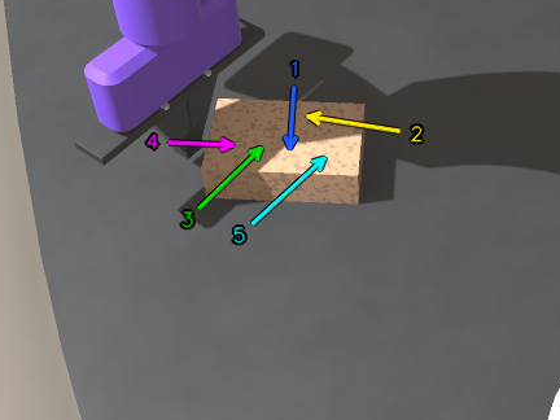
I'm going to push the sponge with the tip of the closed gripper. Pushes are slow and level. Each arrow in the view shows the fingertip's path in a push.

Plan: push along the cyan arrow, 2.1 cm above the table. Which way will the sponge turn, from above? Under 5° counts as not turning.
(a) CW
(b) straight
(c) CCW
c
